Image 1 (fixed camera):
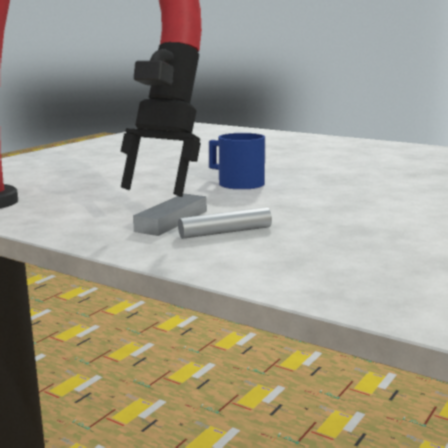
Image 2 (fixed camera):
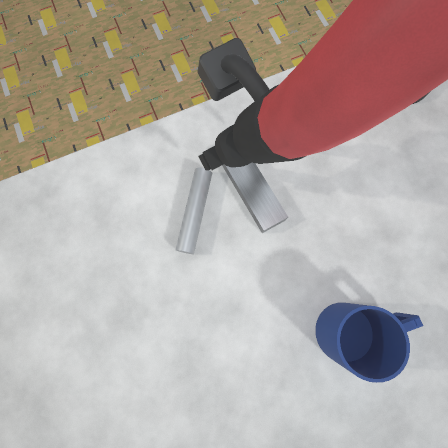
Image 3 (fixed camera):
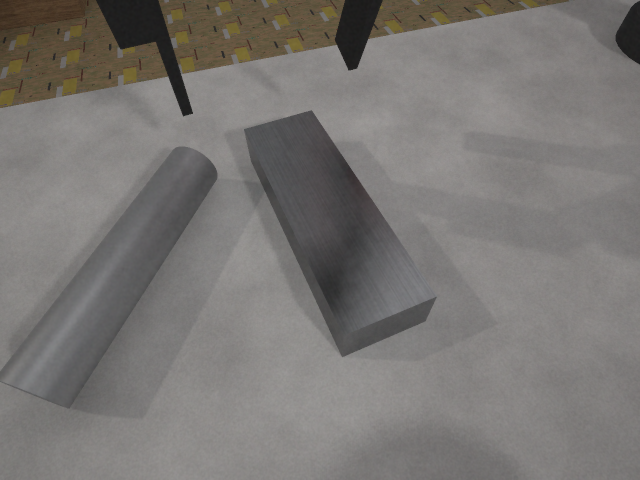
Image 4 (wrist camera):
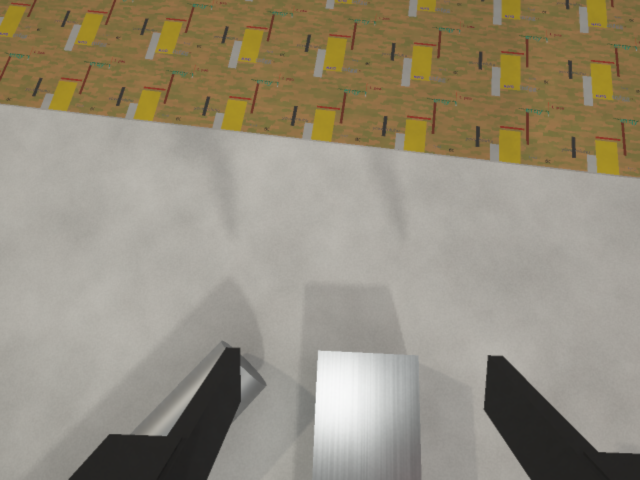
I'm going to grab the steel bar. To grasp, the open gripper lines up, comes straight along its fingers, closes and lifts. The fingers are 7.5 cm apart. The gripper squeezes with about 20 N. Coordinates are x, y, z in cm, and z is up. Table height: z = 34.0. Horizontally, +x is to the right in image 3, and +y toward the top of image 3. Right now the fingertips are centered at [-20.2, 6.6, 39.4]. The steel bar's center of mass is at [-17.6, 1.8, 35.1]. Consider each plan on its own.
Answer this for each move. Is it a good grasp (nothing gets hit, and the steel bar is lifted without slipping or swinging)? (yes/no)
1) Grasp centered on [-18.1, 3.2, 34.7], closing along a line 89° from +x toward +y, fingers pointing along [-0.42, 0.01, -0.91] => no
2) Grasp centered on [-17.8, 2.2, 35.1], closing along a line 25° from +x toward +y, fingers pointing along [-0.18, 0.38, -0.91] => yes
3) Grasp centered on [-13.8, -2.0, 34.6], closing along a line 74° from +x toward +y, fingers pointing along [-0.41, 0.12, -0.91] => no
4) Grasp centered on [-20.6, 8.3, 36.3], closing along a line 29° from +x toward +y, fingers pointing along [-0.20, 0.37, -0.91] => no
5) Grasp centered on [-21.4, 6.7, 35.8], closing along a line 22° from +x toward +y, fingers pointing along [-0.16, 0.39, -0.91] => no
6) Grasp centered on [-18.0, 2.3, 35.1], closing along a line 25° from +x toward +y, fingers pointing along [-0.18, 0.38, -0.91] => yes
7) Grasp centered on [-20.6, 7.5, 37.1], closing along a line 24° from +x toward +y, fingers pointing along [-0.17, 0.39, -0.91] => no
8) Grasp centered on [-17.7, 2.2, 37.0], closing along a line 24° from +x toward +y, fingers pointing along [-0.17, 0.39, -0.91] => no
